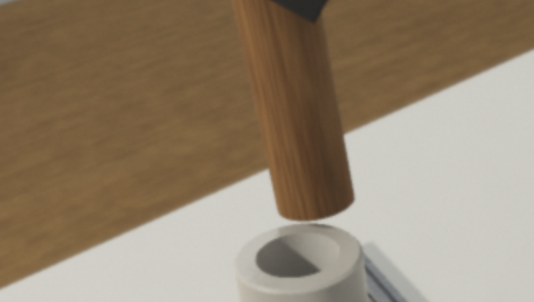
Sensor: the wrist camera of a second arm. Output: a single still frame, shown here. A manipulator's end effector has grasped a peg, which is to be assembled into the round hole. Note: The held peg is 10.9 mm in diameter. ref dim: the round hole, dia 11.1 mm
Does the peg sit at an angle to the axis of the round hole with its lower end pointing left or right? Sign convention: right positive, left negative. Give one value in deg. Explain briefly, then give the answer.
Lower end at (315, 203)
20 mm back along its center line: (289, 67)
If it were straight, that would be at (297, 68)
The difference has a component of 8.3 px left
At about 7.69 px/mm, that's 8.3 / 7.69 = 1.1 mm
Its upper end leans asin(1.1 / 20) = 3° that way, so its lower end points right
Answer: 3

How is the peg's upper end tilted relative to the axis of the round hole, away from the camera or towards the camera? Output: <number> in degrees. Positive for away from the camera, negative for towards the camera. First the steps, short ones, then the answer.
If it were straight, the peg would be seen about 62° from end-on
It's seen about 65° from end-on
Its upper end leans 65 - 62 = 3° away from the camera, so its lower end points towards the camera
Answer: 3

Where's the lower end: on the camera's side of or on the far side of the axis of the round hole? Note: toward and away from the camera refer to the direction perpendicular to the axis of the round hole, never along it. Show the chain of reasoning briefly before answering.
Lower end at (315, 203), round hole at (297, 254)
Gap along the axis ≈ 2.2 mm
Pushed straight in, it lands at (317, 216)
Its miss has a component of 34.5 px away from the camera
Scale that way ≈ 3.7 px/mm
Offset = 34.5 / 3.7 = 9.3 mm
Answer: Far side

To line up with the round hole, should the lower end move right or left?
Left

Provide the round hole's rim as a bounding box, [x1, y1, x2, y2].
[255, 232, 339, 277]

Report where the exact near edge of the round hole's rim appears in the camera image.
(299, 277)

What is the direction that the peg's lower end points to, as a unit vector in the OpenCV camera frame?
[0.21, 0.91, 0.36]

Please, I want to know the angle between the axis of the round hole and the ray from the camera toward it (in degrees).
59°

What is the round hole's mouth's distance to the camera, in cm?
11.8 cm
